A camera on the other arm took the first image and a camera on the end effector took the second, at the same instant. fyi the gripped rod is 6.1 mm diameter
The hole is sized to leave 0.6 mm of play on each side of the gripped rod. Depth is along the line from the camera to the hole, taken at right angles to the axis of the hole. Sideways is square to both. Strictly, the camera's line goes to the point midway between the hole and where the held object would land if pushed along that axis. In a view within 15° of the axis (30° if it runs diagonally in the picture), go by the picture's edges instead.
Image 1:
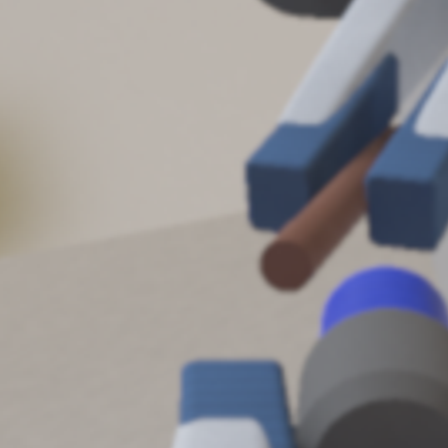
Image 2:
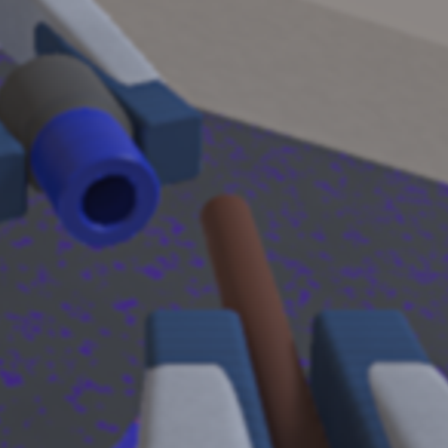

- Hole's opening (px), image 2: (110, 202)
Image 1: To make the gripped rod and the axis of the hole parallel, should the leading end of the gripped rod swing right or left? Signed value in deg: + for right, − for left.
13
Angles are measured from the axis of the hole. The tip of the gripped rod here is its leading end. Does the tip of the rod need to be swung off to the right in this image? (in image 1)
Yes.
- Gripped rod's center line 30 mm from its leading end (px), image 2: (272, 376)
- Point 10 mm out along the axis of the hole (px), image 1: (384, 291)
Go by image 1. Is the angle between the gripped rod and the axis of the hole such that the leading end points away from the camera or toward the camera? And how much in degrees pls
0°
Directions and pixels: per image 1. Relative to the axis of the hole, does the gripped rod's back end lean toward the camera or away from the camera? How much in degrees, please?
0°
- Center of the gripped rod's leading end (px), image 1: (285, 266)
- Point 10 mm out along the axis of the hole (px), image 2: (136, 243)
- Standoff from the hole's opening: 11 mm
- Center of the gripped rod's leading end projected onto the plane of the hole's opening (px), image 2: (192, 174)
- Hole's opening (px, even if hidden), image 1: (386, 326)
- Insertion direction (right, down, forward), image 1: [-0.07, 0.28, -0.96]
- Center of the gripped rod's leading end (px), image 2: (224, 216)
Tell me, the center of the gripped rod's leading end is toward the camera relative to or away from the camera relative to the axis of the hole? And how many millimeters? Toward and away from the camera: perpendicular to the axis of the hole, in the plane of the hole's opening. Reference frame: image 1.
Toward, 2 mm
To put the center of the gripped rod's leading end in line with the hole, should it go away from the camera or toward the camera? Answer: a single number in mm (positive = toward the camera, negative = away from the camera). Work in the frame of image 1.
-2
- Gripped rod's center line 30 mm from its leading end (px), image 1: (351, 195)
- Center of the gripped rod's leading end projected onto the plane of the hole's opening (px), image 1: (279, 302)
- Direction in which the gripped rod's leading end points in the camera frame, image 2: [-0.14, -0.49, 0.86]
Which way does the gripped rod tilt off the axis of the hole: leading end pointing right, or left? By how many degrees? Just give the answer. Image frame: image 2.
Right, 12°
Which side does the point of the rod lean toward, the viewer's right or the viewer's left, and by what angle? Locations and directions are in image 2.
The viewer's right, 12°
